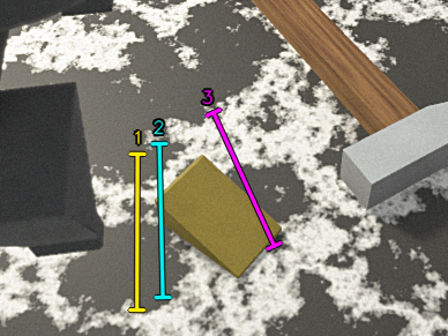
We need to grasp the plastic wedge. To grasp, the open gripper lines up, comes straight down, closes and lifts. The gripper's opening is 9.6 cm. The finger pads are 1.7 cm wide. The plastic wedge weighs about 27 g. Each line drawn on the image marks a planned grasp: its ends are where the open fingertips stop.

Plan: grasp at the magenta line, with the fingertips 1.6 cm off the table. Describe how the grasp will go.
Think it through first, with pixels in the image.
Open fingertips: [213, 112] and [274, 245]
Way in: clear.
The fingers overlap it by 0.3 cm from their tips.
They meet a corner or a slope.
That's too steep for friction to hold.
Answer: It slips out of the fingers as they lift.
